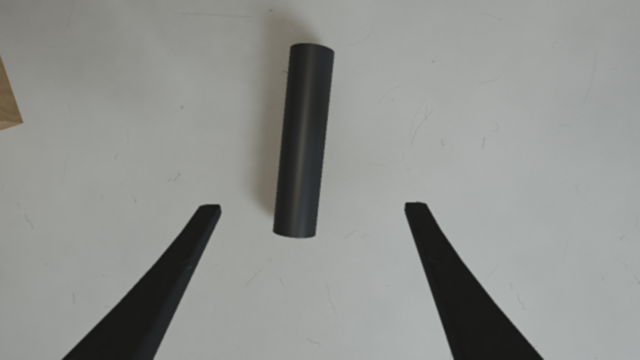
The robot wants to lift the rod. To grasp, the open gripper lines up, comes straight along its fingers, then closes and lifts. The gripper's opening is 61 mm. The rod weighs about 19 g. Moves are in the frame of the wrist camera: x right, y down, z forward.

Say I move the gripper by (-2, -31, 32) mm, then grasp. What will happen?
It's held firmly, and lifts cleanly.

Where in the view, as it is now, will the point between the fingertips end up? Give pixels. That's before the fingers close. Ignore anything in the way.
(310, 128)
